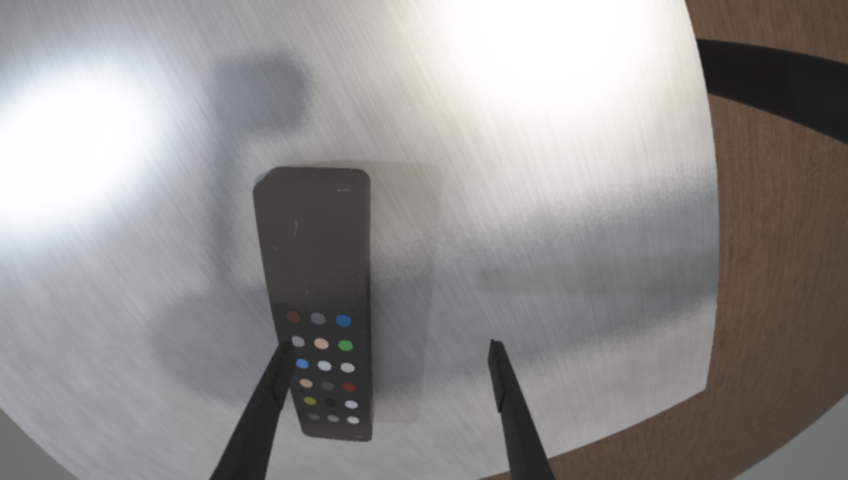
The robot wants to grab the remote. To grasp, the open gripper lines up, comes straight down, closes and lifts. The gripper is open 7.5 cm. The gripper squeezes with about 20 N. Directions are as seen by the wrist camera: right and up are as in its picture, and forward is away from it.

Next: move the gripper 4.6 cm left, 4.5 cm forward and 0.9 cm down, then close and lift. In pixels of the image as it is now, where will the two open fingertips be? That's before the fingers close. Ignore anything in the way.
[243, 336] and [381, 342]

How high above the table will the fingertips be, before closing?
1.1 cm

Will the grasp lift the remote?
Yes

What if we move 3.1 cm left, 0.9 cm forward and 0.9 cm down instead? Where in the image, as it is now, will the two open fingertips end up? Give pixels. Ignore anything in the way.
[238, 356] and [409, 364]

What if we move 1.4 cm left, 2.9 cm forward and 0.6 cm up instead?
[286, 318] and [448, 320]
